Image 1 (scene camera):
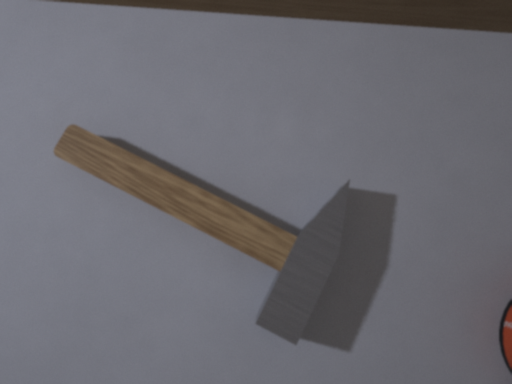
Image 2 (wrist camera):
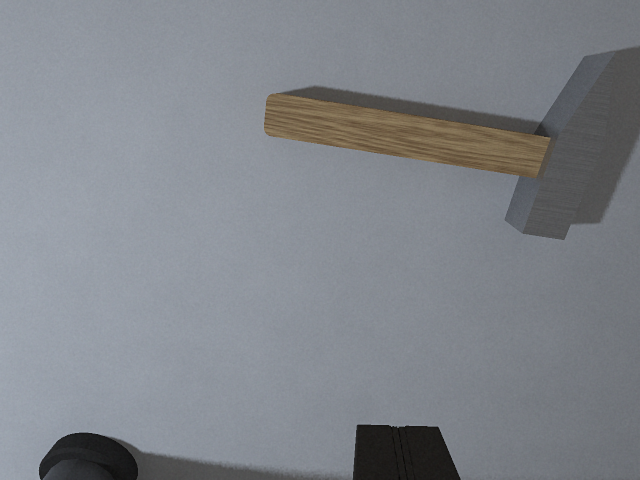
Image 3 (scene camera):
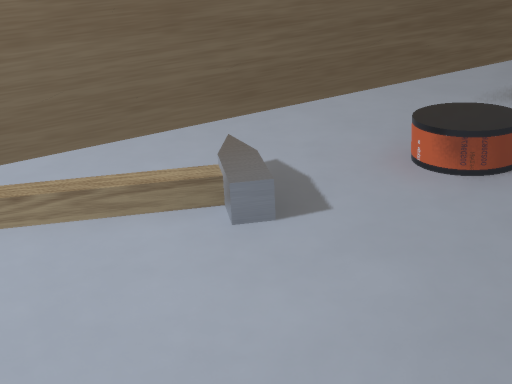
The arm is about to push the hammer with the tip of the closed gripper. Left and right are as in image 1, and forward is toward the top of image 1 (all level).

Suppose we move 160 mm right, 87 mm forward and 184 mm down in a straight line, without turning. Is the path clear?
Yes
